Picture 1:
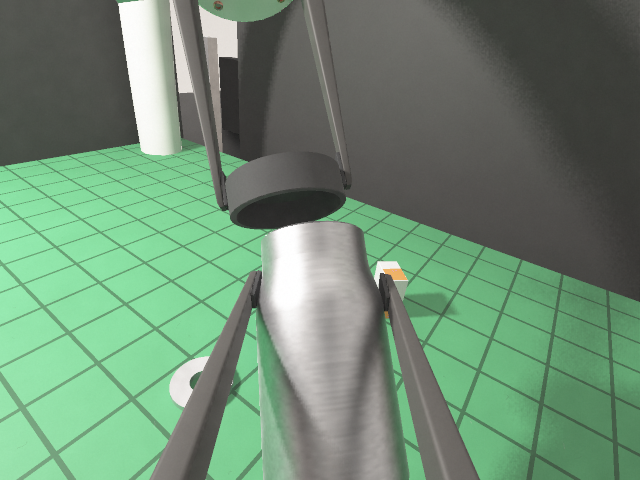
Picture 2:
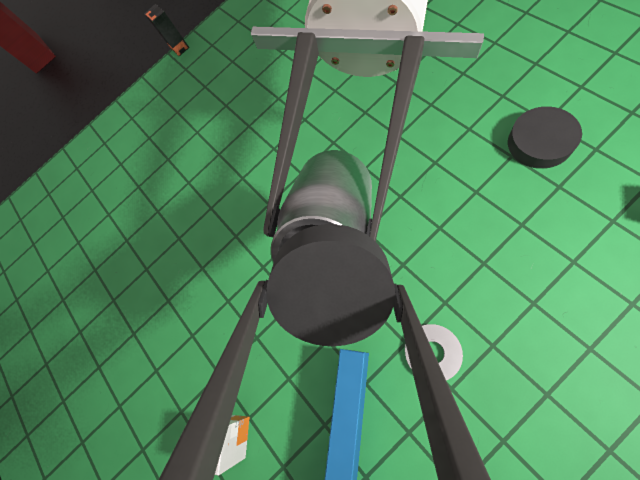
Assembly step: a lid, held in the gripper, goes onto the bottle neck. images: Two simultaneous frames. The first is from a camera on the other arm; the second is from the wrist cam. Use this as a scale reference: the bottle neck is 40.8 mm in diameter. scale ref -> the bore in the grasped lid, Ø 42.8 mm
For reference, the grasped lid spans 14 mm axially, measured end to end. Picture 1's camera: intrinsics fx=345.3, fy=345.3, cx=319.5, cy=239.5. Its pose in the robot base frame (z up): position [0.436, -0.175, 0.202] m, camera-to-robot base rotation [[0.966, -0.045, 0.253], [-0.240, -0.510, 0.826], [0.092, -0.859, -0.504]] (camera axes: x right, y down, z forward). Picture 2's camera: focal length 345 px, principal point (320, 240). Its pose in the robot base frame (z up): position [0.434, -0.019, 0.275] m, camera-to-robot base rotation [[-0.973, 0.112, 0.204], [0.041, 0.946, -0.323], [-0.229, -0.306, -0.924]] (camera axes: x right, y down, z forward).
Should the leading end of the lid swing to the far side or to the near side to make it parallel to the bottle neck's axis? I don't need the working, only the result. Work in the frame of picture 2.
near side
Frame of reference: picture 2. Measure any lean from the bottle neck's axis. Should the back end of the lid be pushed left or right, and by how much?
Left, 5°
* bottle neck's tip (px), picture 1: (312, 238)
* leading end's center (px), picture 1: (289, 211)
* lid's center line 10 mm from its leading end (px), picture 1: (285, 189)
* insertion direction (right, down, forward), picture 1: [0.10, 0.95, -0.29]
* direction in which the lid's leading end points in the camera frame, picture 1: [0.19, 0.96, -0.21]
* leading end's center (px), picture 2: (330, 277)
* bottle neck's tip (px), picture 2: (315, 258)
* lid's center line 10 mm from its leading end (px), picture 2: (330, 291)
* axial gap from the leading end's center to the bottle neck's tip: 12.3 mm
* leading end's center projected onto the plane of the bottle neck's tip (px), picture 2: (333, 260)
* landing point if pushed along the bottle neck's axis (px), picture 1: (291, 240)
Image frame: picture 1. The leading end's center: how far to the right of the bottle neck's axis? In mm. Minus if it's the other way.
-8.2
